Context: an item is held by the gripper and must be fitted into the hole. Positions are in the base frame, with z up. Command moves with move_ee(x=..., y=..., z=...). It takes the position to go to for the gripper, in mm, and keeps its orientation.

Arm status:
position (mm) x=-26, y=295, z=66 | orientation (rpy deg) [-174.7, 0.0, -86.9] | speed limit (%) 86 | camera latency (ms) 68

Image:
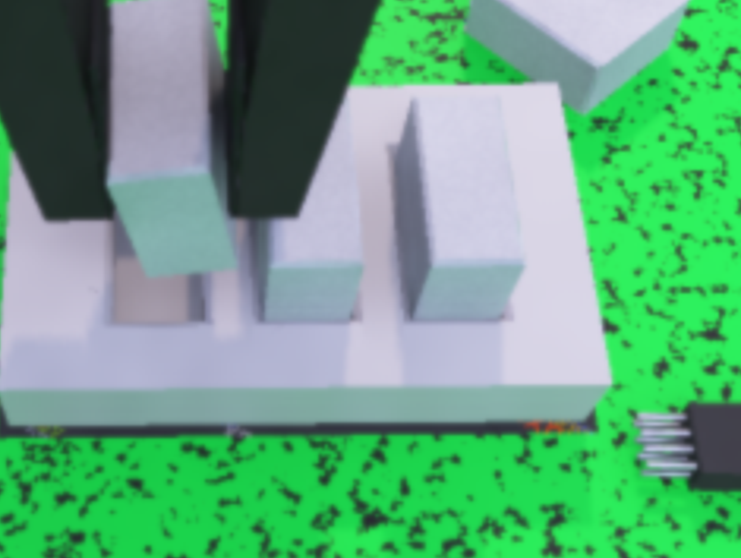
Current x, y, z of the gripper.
x=-26, y=295, z=66
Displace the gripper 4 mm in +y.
move_ee(x=-26, y=299, z=66)
